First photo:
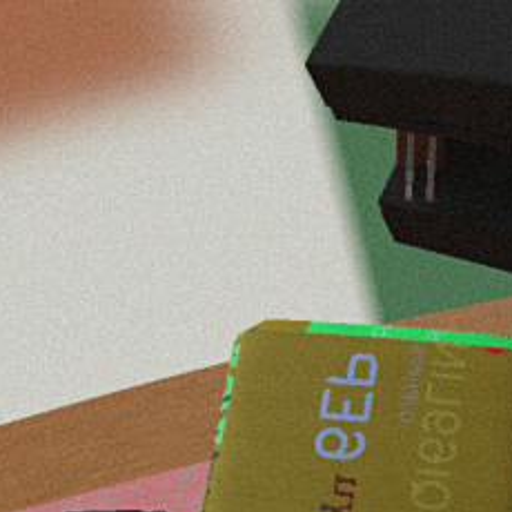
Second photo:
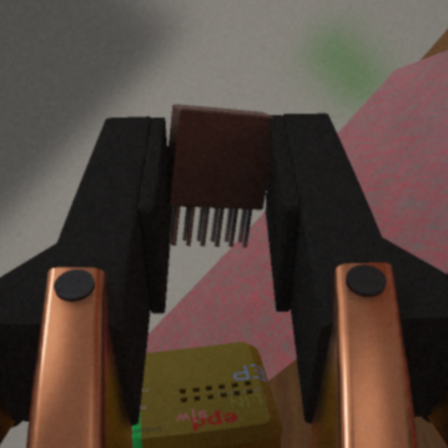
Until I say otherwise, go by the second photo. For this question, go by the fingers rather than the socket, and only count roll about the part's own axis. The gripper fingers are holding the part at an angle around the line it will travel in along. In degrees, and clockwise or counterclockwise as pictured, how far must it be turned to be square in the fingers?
16 degrees, clockwise

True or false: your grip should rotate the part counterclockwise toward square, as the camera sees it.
False

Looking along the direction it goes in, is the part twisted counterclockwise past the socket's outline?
Yes.

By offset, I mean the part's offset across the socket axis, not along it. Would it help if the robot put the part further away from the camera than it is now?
No

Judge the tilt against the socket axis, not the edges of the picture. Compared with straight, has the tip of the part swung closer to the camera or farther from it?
closer

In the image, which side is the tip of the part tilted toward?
Left
